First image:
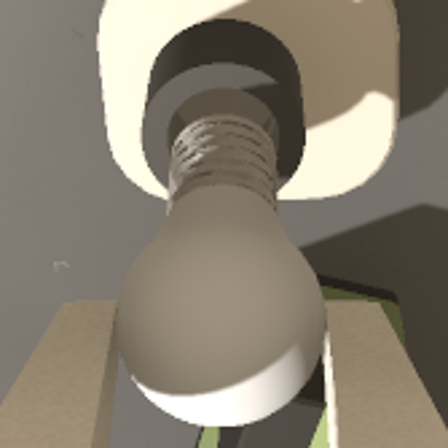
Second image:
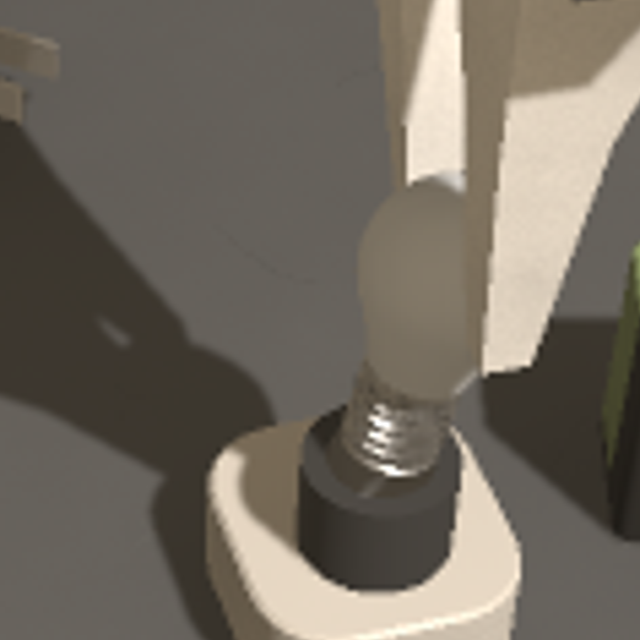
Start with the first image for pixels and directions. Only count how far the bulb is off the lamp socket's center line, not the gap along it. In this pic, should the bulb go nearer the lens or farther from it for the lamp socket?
Nearer

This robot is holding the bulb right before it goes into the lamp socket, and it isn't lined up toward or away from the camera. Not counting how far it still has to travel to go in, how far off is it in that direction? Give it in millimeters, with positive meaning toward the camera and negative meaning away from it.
-0.7 mm

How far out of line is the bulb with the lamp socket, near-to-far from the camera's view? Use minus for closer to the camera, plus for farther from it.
+0.7 mm

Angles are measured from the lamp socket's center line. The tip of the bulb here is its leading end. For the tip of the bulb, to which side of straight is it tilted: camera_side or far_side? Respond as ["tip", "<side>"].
["tip", "camera_side"]
